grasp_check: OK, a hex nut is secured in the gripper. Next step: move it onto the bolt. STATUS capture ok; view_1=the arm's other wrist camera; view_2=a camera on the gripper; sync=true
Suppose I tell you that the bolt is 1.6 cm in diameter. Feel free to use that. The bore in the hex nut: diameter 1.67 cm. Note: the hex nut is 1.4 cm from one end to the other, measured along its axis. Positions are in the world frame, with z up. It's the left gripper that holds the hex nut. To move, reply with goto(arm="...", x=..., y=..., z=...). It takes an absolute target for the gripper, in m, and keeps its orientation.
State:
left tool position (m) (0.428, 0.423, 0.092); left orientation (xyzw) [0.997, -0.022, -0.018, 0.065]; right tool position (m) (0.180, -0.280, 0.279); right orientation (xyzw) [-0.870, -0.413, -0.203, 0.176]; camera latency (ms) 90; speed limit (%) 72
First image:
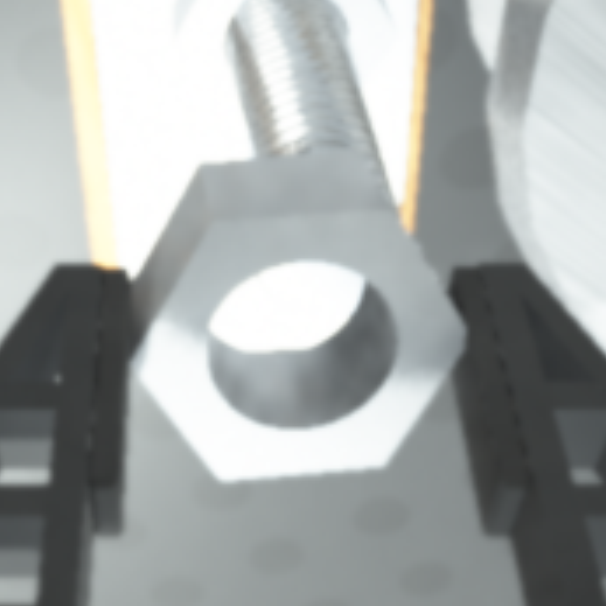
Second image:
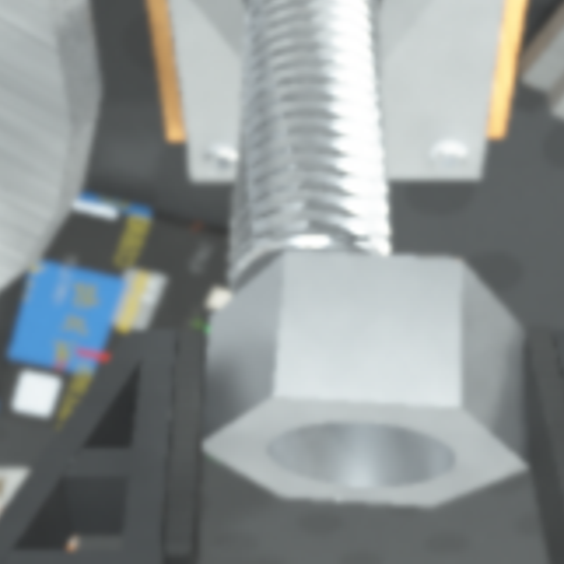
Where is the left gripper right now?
(0.428, 0.423, 0.092)
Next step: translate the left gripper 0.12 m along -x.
goto(arm="left", x=0.308, y=0.423, z=0.092)
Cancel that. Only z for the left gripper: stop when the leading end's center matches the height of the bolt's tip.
goto(arm="left", x=0.428, y=0.423, z=0.089)
